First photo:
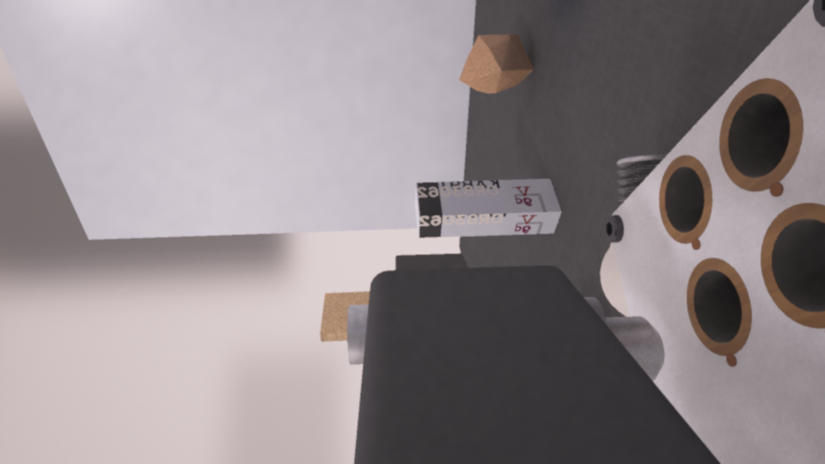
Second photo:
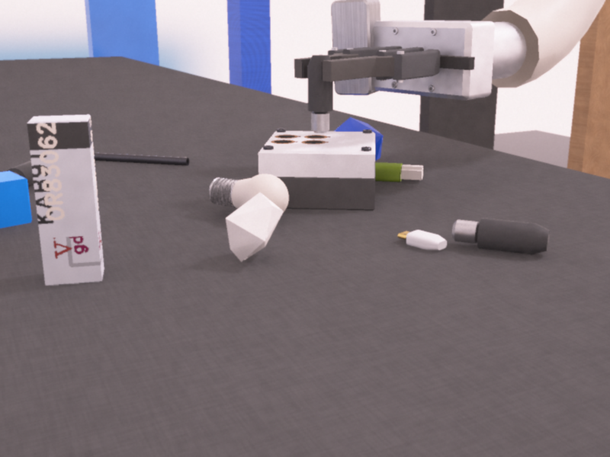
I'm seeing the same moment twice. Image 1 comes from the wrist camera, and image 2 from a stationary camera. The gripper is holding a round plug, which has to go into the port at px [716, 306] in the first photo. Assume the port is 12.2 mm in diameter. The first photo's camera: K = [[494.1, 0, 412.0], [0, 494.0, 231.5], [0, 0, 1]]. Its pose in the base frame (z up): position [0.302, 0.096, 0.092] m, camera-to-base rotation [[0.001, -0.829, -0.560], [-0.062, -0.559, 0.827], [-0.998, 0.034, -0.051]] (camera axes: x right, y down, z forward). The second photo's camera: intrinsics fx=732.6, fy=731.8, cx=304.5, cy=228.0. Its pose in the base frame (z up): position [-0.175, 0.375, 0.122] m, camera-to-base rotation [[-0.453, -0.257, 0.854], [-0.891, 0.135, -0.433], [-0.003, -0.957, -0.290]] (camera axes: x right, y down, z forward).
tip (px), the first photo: [651, 348]
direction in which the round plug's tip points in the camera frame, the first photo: [1.00, -0.03, 0.05]
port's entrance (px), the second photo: [313, 142]
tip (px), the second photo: [320, 132]
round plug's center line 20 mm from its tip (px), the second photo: [320, 100]
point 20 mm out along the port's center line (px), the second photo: [313, 111]
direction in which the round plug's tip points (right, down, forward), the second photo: [0.00, 0.96, 0.29]
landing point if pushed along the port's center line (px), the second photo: [320, 144]
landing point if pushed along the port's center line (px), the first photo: [695, 346]
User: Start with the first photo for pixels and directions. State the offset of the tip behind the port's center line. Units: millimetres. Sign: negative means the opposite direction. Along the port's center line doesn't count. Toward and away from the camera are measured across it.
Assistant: 7.7
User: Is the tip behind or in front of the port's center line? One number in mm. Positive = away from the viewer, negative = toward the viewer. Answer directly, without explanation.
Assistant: 7.7
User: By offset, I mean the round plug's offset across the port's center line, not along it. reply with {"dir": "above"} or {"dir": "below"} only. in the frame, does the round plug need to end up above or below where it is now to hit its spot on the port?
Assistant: {"dir": "above"}
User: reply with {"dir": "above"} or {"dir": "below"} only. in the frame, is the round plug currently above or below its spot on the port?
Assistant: {"dir": "below"}
